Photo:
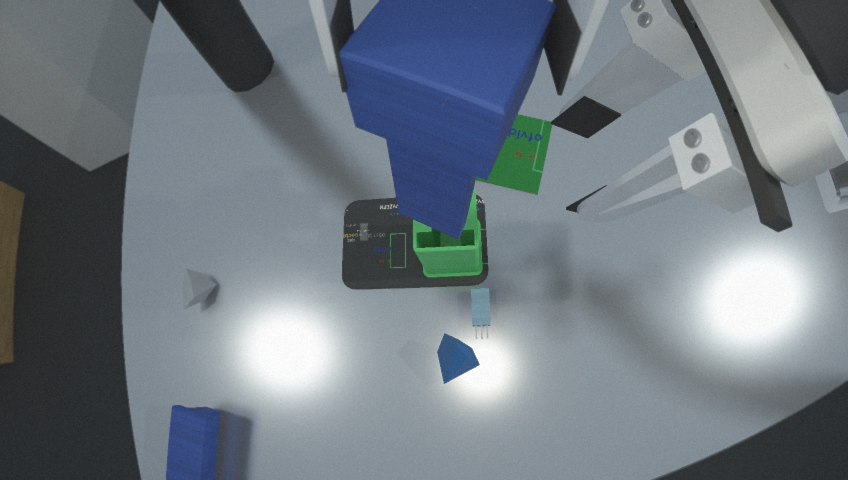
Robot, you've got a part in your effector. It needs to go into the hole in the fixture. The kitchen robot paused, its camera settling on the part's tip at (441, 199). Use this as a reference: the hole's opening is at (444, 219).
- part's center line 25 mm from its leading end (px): (443, 176)
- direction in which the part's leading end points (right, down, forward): [0.01, 0.31, 0.95]
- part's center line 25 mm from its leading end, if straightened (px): (436, 177)
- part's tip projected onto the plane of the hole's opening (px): (447, 222)

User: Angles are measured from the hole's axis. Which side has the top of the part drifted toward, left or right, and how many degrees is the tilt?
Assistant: Right, 7°

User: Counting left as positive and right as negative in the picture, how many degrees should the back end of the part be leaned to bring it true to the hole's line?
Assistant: 7°

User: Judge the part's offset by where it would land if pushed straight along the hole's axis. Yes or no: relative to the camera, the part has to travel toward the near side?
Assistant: No

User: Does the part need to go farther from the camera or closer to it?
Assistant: Farther from the camera, by 1.9 mm.

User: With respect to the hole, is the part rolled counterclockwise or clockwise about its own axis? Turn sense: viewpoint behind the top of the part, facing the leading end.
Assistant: clockwise

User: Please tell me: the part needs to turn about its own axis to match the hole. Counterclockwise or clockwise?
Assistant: counterclockwise
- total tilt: 7 degrees
